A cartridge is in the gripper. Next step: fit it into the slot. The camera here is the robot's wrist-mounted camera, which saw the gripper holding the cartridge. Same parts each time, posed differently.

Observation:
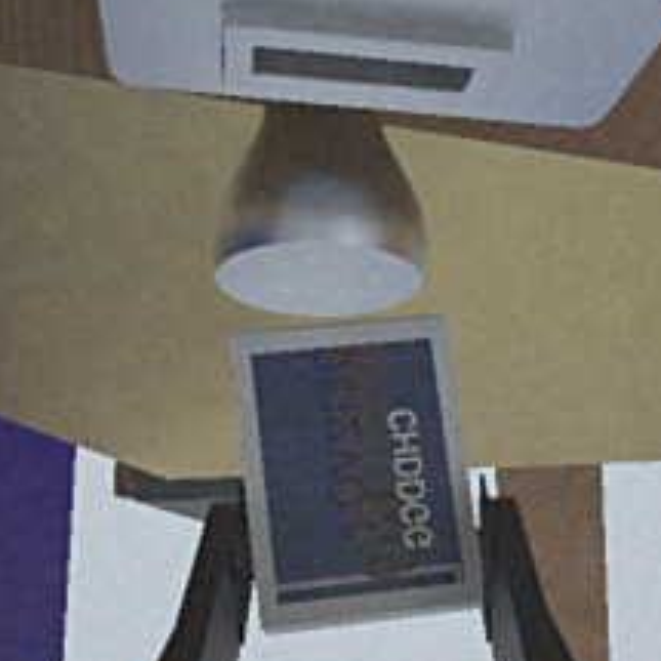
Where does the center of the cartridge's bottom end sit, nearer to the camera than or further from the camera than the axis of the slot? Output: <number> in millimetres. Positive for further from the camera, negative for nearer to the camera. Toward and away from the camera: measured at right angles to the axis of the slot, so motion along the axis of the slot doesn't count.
+1.6
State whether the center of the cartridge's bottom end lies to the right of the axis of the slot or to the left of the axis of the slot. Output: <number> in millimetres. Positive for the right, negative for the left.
-4.5
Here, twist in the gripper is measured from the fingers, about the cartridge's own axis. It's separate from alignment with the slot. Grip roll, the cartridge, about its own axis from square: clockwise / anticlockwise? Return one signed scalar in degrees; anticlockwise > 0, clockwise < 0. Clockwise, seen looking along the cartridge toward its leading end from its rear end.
-7
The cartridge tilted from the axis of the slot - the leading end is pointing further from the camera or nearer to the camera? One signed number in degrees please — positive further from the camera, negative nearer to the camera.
-2
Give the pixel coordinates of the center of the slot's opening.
(362, 71)

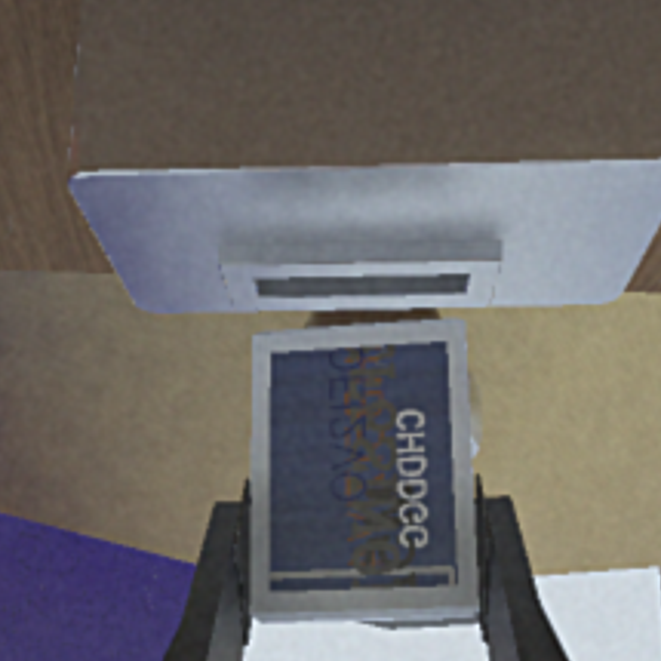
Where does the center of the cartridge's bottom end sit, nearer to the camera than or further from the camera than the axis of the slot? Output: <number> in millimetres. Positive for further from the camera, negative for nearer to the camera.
-6.2
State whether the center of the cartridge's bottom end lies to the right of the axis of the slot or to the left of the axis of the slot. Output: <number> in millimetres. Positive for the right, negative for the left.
-0.5
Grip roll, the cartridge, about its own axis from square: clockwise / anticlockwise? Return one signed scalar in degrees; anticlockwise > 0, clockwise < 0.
+6
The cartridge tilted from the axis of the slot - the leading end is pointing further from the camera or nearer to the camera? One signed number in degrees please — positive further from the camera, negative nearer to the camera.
0
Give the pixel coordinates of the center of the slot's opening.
(361, 286)

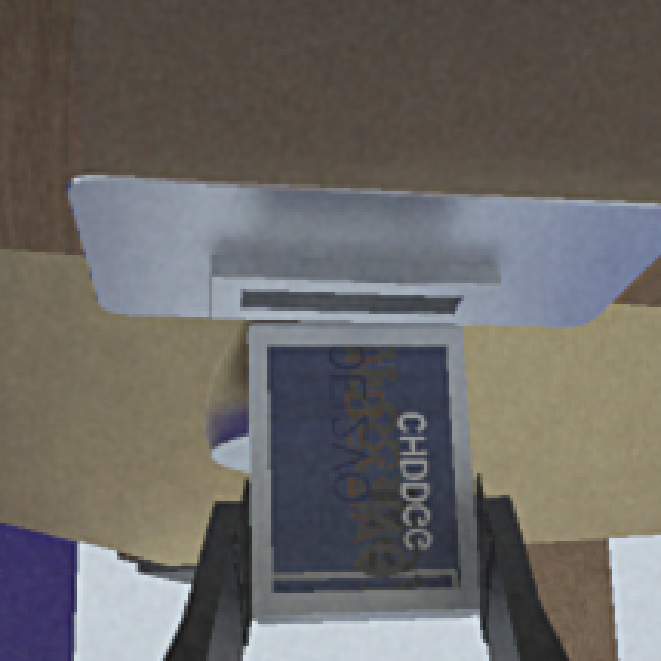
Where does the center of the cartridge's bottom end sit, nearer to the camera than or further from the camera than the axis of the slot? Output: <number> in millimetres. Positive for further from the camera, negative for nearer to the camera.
-3.9
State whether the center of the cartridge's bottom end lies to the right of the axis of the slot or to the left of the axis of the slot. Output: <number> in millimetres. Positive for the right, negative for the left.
+0.6
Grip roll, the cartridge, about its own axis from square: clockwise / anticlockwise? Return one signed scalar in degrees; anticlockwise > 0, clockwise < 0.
-8
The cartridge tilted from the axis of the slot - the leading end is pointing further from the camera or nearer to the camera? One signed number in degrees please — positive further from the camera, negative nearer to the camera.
0
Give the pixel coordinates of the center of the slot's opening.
(351, 303)

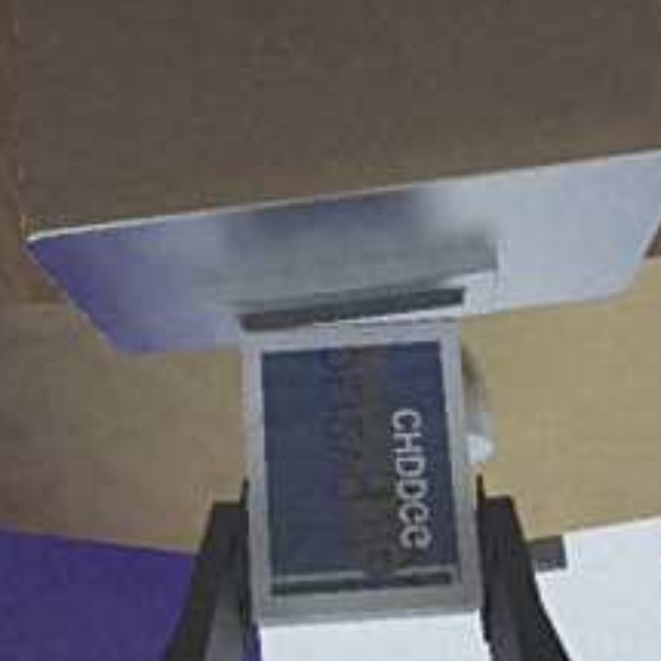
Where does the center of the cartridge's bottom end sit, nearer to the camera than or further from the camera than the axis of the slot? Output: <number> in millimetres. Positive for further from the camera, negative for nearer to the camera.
+2.7
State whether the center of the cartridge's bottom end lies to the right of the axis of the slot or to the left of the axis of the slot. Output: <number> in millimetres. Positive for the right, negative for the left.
-0.7
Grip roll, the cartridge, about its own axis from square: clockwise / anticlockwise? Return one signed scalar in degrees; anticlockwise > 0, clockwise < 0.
0
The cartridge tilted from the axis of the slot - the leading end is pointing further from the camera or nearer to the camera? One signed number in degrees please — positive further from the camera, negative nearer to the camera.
0
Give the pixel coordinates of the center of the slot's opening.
(351, 310)

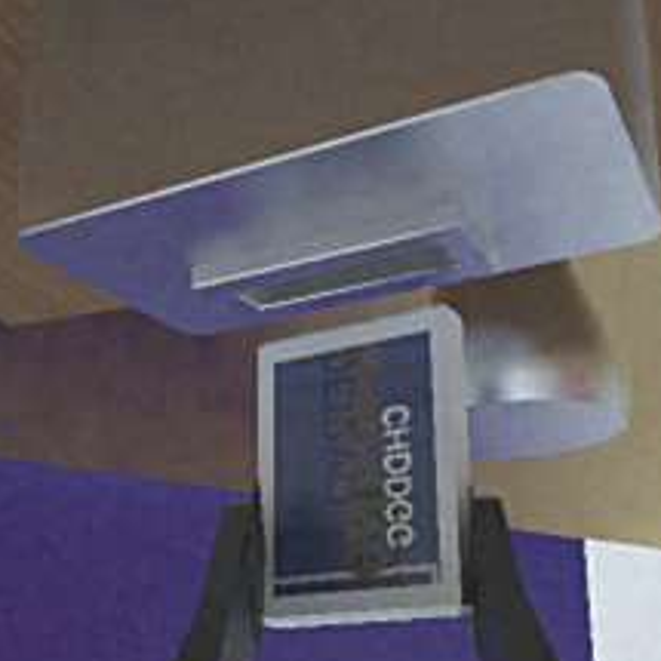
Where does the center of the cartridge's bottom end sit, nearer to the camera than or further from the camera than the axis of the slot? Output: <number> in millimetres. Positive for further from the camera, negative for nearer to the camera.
+4.4
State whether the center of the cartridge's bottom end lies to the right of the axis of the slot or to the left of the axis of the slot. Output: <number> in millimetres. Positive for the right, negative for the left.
+2.2
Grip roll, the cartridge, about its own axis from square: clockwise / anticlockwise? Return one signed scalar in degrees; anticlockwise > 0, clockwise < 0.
+28
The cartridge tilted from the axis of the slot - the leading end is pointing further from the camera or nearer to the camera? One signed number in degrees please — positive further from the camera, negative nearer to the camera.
0
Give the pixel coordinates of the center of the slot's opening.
(343, 279)

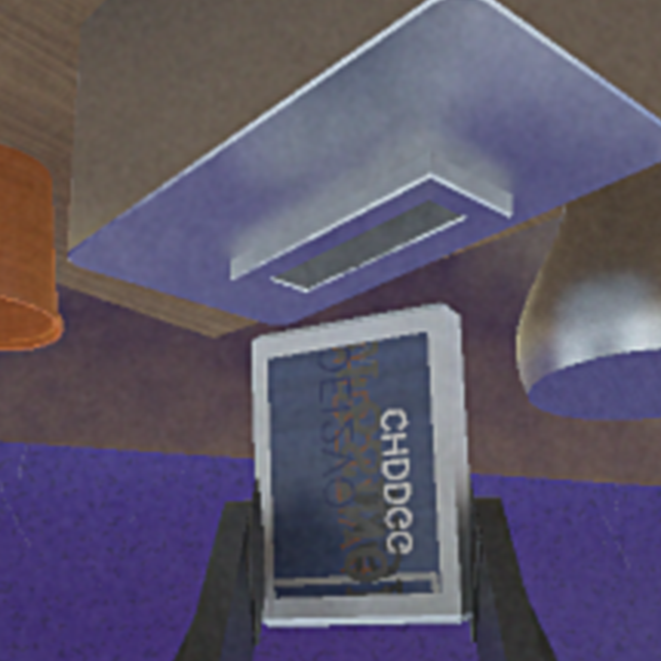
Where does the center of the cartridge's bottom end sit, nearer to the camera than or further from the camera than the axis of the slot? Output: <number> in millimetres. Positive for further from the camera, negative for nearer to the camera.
+2.8
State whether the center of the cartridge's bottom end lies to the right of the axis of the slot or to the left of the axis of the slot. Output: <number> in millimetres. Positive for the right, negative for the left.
-2.1
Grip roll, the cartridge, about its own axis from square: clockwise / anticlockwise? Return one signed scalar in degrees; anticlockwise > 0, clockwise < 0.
+27
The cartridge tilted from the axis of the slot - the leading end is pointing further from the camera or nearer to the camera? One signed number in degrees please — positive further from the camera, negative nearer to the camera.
-6
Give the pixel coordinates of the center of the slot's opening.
(361, 250)

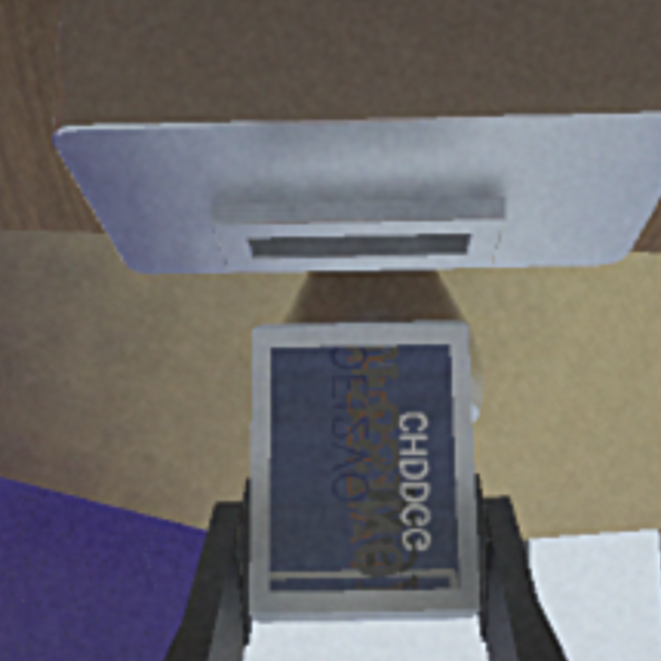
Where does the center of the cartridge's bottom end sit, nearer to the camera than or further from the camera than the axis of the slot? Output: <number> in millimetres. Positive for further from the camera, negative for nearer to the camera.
0.0
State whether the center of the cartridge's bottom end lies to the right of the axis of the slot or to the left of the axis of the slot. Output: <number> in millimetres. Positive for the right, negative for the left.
0.0
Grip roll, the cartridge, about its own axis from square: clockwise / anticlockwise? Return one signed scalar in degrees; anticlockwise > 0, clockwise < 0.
0
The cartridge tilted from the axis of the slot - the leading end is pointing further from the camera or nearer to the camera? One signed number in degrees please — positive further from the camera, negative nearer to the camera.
0
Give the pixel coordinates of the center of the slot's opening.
(359, 246)

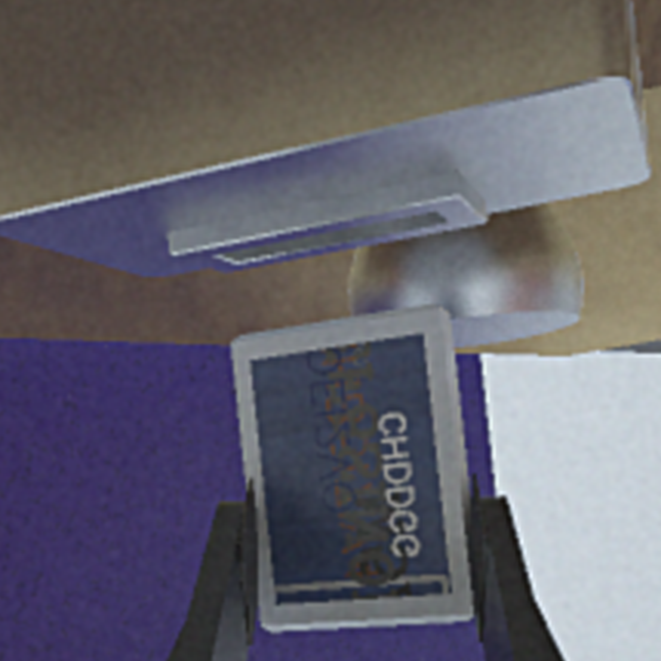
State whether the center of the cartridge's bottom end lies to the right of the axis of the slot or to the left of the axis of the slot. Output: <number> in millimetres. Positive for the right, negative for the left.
-0.1
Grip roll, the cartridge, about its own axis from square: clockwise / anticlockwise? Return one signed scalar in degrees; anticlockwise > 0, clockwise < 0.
+19
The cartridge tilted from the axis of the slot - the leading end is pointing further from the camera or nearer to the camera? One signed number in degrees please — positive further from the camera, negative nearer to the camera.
0
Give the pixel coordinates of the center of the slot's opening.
(329, 239)
